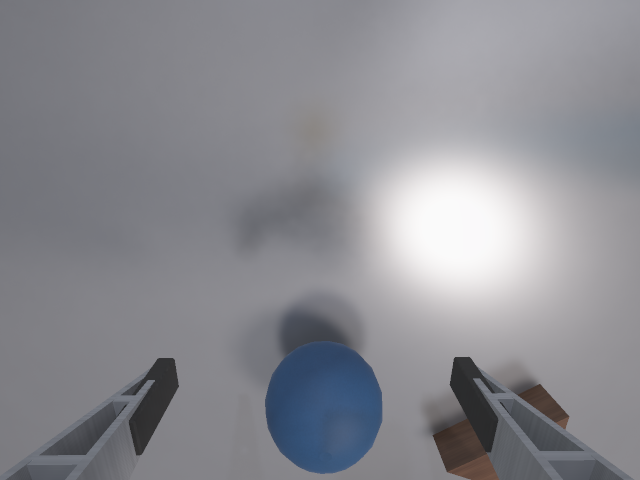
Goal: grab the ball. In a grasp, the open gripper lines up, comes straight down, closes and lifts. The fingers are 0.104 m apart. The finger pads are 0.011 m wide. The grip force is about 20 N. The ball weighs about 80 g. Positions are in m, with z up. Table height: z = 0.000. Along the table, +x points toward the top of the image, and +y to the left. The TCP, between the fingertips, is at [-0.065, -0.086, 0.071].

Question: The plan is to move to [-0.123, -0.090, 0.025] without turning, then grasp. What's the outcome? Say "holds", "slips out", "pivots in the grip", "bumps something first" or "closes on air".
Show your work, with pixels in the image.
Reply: Open fingertips: [230, 400] and [412, 399]
Their height above the table: 0.025 m
Way in: clear.
The fingers overlap it by 0.038 m from their tips.
Width at the pads: 0.062 m
Once gripped, the pads press on it head-on.
Weight: about 80 g
Center of mass: [323, 401], 0.005 m horizontally from the middle of where it's gripped
The pads can hold that.
Answer: holds
